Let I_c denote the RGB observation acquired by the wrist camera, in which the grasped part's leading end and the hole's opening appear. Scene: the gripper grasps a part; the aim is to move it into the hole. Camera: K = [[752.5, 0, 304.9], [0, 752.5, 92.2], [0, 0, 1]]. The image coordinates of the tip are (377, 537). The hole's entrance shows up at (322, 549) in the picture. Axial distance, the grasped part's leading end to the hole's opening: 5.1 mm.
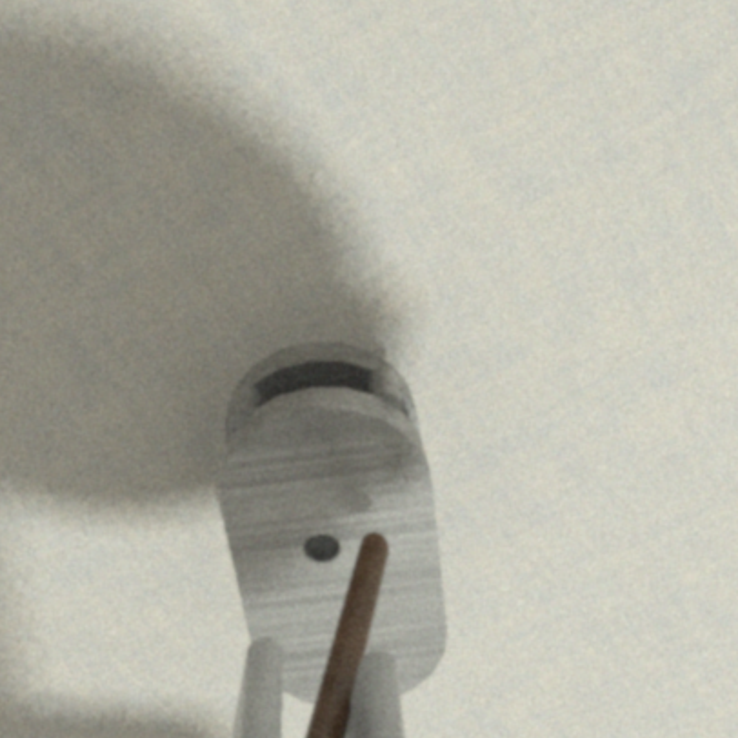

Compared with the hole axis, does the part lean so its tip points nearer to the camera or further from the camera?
further
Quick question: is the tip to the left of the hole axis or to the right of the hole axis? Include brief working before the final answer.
Tip at (377, 537), hole at (322, 549)
Gap along the axis ≈ 5.1 mm
Pushed straight in, it lands at (374, 509)
Its miss has a component of 55.4 px to the right
Scale that way ≈ 5.99 px/mm
Offset = 55.4 / 5.99 = 9.2 mm
Answer: right
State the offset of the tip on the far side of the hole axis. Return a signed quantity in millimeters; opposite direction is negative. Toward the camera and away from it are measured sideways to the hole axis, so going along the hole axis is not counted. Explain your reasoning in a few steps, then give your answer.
Tip at (377, 537), hole at (322, 549)
Gap along the axis ≈ 5.1 mm
Pushed straight in, it lands at (374, 509)
Its miss has a component of 35.1 px nearer to the camera
Scale that way ≈ 4.5 px/mm
Offset = 35.1 / 4.5 = 7.8 mm
Answer: -7.8
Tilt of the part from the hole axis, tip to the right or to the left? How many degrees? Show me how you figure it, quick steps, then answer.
Tip at (377, 537)
20 mm back along its center line: (345, 657)
If it were straight, that would be at (394, 669)
The difference has a component of 47.6 px to the left
At about 7.45 px/mm, that's 47.6 / 7.45 = 6.4 mm
Its rear end leans asin(6.4 / 20) = 19° that way, so its tip points to the right
Answer: 19 deg right
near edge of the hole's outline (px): (320, 535)
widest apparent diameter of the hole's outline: 37 px
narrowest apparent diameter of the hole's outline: 27 px
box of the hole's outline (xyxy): [303, 535, 340, 562]
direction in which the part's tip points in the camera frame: [0.30, -0.27, 0.91]
